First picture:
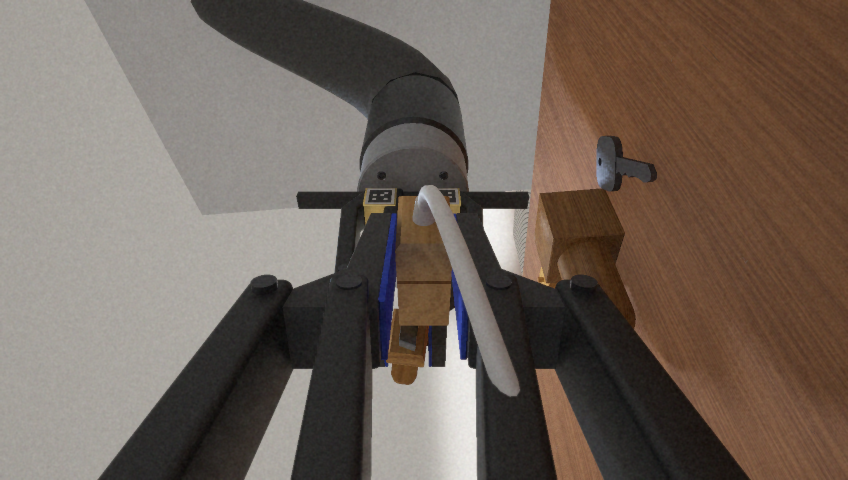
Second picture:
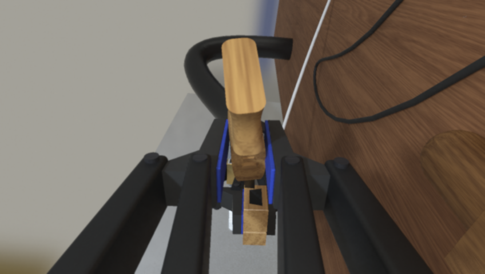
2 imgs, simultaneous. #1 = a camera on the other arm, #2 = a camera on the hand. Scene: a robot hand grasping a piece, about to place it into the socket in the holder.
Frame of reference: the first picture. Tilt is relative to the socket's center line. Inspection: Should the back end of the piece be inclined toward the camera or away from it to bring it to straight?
The back end should be inclined 29° toward the camera.
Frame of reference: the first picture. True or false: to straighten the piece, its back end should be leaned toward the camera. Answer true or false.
true
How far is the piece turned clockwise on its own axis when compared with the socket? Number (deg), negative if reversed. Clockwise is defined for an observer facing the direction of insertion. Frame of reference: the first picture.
-6
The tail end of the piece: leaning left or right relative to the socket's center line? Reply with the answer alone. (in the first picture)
left
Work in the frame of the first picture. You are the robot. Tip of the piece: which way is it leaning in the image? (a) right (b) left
a
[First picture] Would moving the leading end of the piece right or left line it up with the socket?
right
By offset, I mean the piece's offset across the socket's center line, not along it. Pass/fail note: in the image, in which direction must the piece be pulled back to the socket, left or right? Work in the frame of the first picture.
Right
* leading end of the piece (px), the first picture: x=409, y=324
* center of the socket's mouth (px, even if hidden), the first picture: x=423, y=297
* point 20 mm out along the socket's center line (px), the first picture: x=423, y=337
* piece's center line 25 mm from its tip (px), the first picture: x=408, y=335
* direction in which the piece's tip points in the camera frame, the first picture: [0.04, -0.32, -0.95]
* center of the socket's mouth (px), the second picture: x=255, y=196
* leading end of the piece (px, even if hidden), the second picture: x=248, y=178
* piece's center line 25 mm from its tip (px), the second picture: x=247, y=159
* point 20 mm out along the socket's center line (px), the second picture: x=257, y=169
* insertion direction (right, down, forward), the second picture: [-0.01, 0.87, 0.50]
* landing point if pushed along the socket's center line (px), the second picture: x=248, y=196
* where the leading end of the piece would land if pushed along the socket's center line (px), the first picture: x=408, y=298
